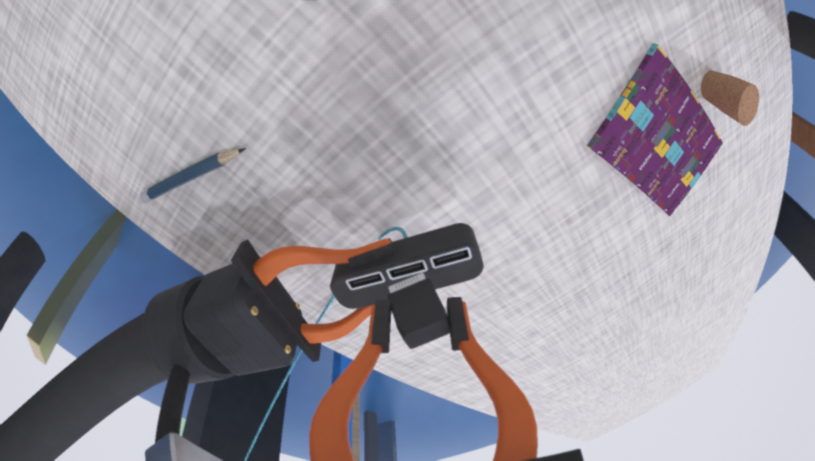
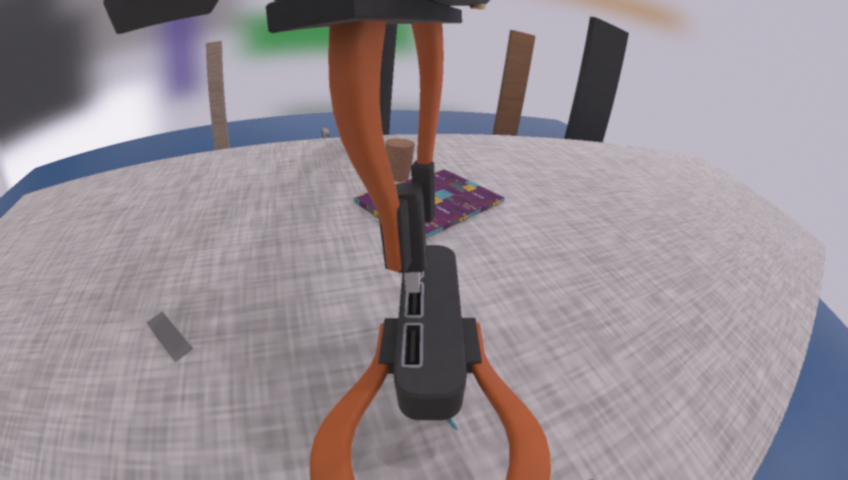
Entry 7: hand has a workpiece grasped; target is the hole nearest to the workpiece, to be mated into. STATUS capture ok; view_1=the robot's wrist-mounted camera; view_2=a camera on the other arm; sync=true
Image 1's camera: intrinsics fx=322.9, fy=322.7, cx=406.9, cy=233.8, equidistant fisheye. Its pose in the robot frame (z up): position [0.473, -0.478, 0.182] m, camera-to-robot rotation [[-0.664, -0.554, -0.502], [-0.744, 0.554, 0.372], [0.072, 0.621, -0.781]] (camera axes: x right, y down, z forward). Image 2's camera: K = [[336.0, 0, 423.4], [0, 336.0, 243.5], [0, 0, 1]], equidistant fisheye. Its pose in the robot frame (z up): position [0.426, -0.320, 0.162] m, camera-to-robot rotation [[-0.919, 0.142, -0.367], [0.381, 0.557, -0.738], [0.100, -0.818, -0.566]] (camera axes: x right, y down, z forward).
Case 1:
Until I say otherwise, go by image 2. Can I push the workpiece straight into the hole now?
No. Tilt the workpiece's back end 14.0° nearer to the camera, pivoting on its tip. Then slide it straight in.
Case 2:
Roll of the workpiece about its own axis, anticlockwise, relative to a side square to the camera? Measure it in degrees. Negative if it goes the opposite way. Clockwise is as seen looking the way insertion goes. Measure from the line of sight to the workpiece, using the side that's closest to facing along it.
-5.5
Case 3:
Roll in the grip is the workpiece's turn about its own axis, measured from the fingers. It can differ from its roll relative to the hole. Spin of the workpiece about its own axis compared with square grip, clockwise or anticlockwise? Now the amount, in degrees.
16.2° anticlockwise
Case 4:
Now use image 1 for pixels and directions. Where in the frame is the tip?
(407, 283)
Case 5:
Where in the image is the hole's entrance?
(407, 270)
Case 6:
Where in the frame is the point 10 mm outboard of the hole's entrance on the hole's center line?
(407, 283)
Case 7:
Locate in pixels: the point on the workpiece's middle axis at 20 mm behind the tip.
(417, 308)
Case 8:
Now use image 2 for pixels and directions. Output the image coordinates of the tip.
(414, 281)
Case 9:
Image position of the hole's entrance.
(414, 298)
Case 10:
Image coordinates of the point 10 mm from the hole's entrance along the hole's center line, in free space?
(413, 280)
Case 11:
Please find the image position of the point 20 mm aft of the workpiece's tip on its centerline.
(410, 232)
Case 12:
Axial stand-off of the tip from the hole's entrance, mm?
9.8 mm
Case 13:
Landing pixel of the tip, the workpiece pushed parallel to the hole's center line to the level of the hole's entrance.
(414, 298)
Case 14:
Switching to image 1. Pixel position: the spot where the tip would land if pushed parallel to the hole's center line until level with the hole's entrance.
(407, 270)
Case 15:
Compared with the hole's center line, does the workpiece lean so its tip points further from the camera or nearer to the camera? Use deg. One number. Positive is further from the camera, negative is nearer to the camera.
+7.1
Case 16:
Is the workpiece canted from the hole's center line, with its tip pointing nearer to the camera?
No
